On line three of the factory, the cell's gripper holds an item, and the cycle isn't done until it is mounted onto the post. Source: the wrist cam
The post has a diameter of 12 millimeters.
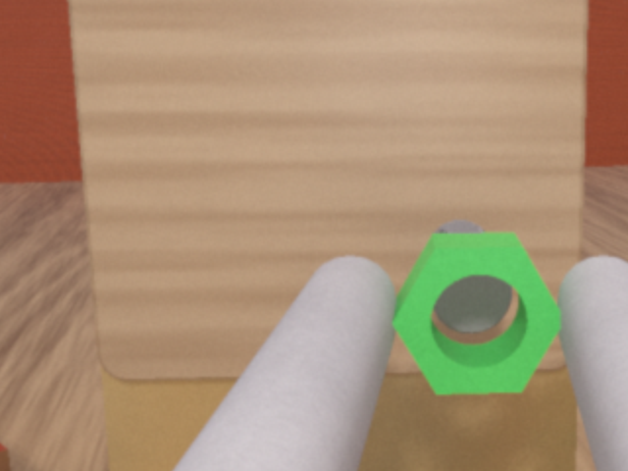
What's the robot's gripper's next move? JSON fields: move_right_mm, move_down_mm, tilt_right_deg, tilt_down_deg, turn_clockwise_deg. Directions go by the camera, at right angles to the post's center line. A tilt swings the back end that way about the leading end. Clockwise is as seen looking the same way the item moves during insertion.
{"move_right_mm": 0.1, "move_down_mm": 0.0, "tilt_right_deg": 0, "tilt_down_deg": 0, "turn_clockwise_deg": 0}
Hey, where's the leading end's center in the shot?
[473, 301]
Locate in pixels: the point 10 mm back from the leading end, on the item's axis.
[479, 321]
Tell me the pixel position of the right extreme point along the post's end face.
[512, 294]
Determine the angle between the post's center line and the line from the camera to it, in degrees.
14°
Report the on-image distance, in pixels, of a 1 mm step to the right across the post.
7.1
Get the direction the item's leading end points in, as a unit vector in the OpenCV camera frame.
[-0.08, -0.22, 0.97]
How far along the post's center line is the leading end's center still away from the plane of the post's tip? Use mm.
Hard to tell when looking along the axis: probably 0 to 6 mm. A look from the side would settle it.
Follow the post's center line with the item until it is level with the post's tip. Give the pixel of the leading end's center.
[471, 295]
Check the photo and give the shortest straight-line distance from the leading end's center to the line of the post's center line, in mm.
0 mm
